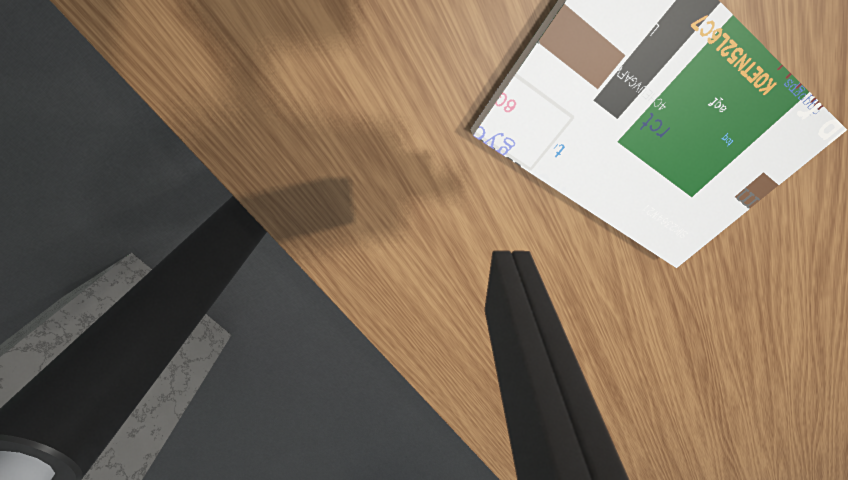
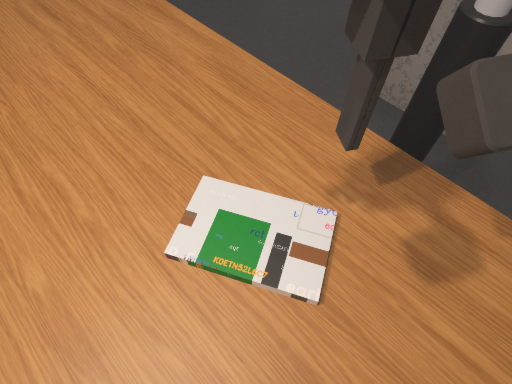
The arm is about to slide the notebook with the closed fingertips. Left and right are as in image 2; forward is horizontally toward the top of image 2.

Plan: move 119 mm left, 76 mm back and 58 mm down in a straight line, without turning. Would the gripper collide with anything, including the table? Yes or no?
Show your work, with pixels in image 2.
Path of the gripper's tip: [346, 140] to [197, 258]
Height above the table: 91 mm to 33 mm
Nothing is in the way.
Answer: No
